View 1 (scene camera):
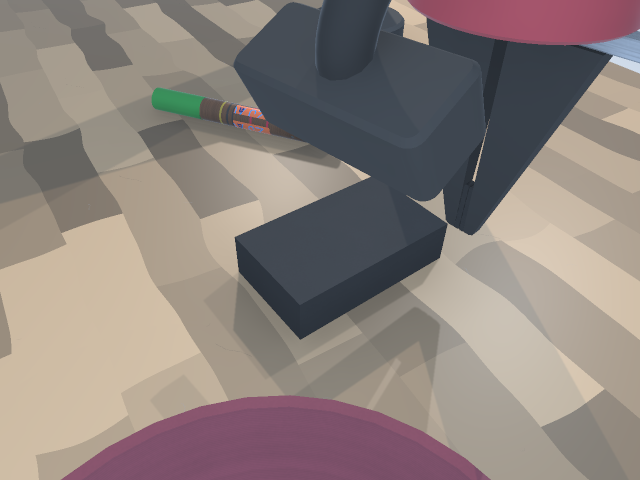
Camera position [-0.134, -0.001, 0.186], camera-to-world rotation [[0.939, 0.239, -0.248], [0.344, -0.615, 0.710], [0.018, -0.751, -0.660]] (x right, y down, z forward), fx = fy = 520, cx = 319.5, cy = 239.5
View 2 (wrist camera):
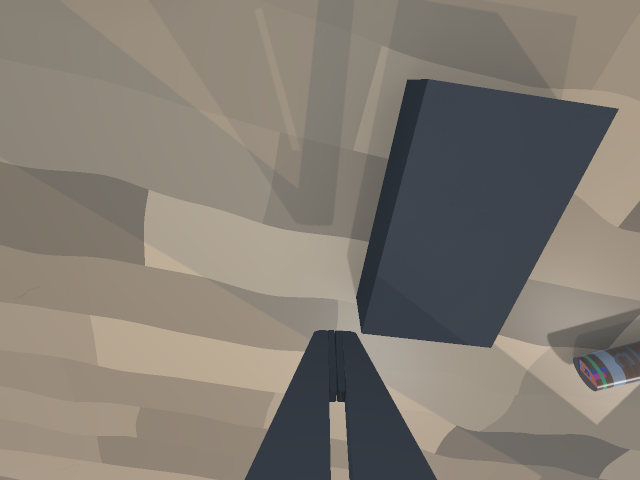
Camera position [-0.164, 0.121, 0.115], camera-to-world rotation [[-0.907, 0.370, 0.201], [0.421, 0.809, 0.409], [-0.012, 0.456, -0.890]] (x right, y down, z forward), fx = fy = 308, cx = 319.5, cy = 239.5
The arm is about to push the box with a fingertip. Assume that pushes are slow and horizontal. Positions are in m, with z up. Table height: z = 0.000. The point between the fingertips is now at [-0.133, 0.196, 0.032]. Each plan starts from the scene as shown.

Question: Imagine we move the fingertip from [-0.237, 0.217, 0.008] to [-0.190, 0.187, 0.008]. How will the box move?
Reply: It slides along with almost no turn.

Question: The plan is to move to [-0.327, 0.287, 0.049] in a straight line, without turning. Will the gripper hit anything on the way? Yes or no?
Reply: No

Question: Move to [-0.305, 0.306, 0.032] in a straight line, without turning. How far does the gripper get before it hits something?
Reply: All the way

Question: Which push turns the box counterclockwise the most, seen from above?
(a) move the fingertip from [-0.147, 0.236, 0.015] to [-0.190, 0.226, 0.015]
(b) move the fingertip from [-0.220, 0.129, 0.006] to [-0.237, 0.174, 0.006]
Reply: (a)

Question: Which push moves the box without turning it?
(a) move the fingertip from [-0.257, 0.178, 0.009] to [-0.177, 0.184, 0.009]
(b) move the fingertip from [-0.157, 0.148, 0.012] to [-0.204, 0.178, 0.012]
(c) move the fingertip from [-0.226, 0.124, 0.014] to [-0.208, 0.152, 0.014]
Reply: (c)

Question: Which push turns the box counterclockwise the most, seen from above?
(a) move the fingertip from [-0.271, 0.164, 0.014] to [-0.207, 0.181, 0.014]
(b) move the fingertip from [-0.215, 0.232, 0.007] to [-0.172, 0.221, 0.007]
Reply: (a)

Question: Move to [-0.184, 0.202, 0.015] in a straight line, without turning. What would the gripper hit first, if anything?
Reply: The box

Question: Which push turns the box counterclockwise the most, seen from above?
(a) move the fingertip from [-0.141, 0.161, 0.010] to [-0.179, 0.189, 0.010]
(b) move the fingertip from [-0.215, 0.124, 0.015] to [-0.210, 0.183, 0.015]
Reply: (a)
